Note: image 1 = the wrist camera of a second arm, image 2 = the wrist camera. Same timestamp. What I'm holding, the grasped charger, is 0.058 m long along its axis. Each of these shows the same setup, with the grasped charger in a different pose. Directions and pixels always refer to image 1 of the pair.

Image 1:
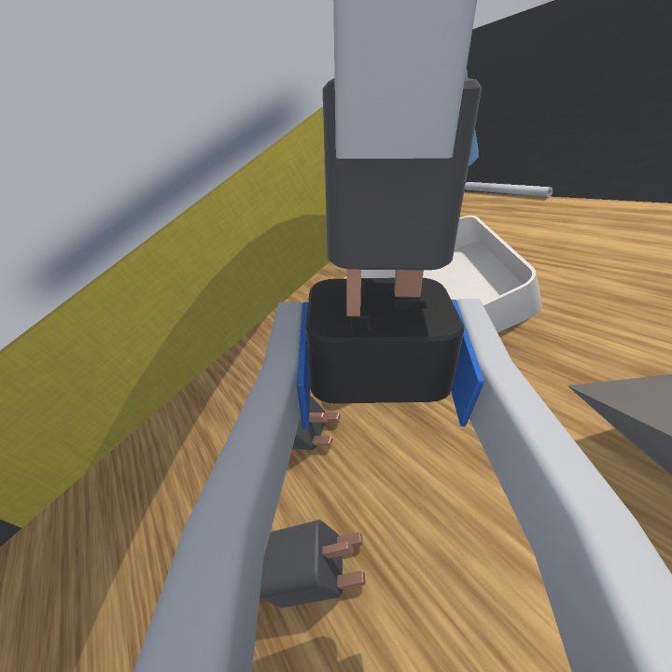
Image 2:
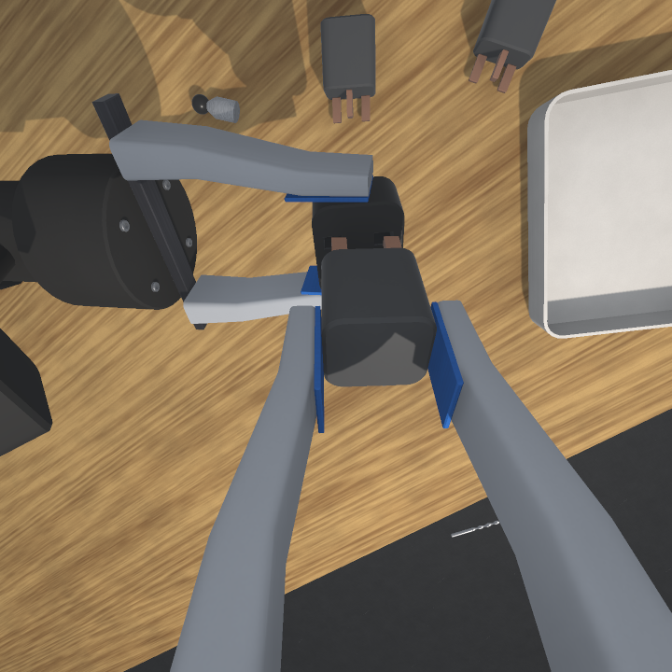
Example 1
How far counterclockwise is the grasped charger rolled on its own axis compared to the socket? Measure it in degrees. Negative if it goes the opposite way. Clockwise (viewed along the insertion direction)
-4

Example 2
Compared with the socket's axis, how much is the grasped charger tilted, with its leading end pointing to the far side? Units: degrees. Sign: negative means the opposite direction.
0

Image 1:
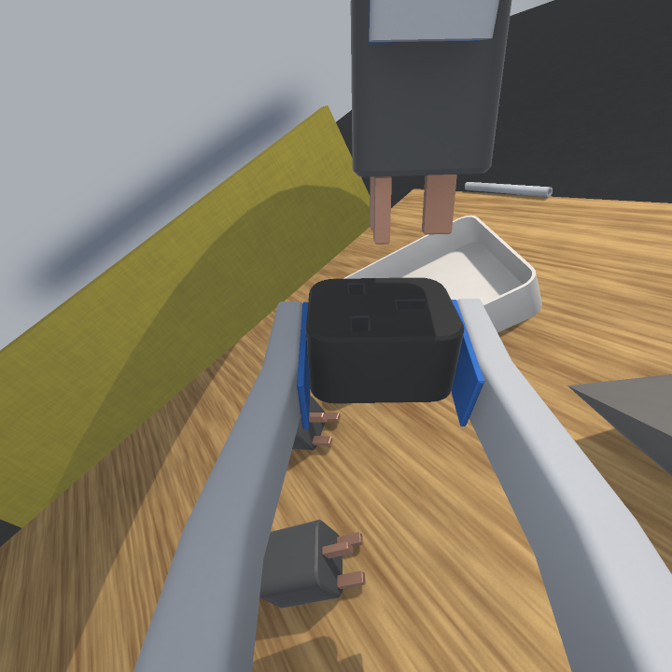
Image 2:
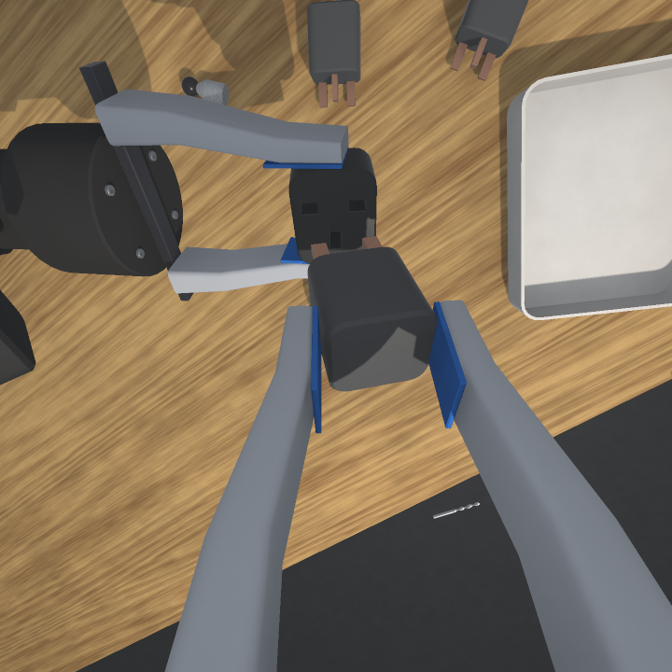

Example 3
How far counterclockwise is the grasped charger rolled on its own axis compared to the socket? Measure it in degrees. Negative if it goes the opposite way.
-2

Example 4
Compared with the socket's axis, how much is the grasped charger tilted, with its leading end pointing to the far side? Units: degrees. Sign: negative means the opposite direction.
-10

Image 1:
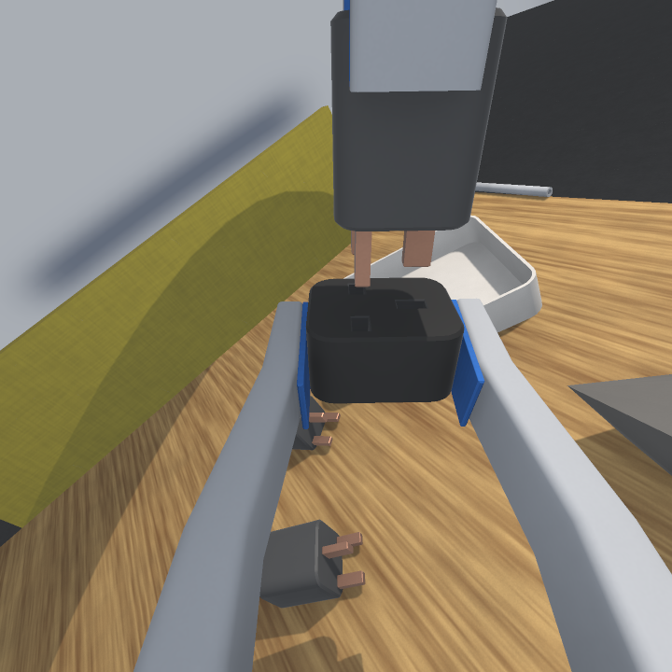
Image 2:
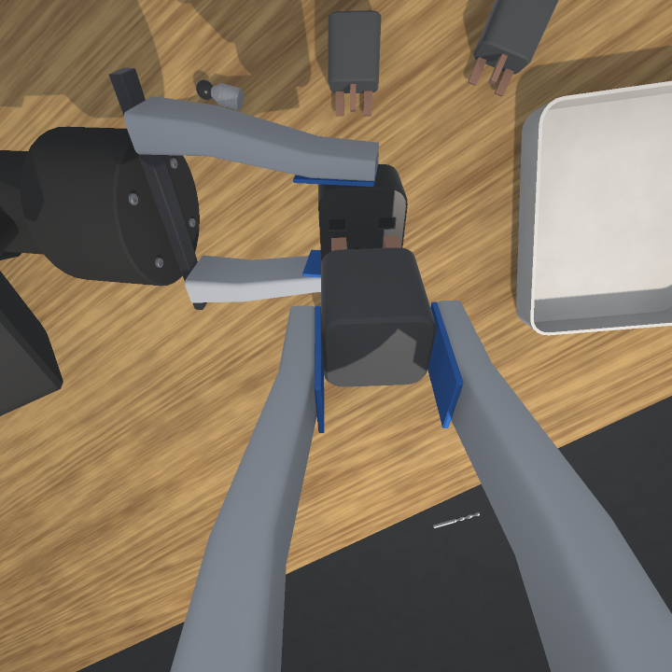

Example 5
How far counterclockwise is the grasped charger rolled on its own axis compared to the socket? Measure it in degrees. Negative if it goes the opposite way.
0

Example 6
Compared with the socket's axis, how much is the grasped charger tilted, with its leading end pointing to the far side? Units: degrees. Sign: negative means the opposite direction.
0

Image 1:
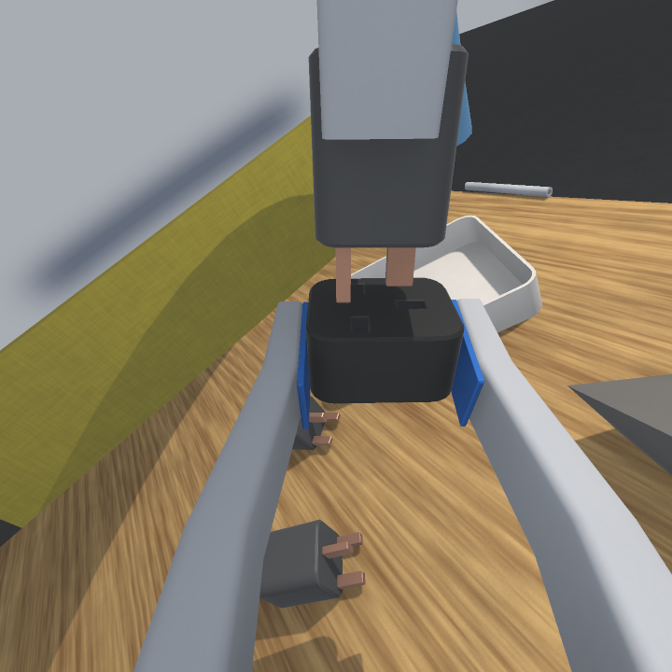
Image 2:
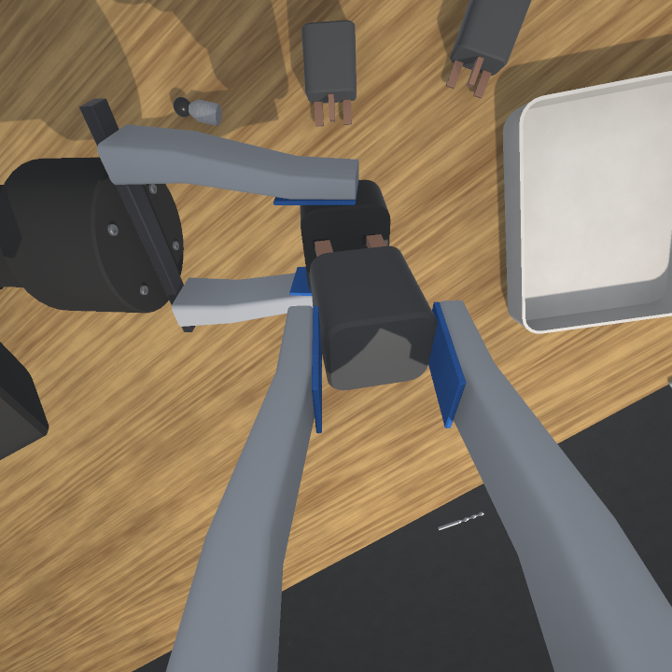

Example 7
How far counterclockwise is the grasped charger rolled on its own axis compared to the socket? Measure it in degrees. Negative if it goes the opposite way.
-2

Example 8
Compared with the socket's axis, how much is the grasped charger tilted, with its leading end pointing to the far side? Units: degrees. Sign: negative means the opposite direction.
-5
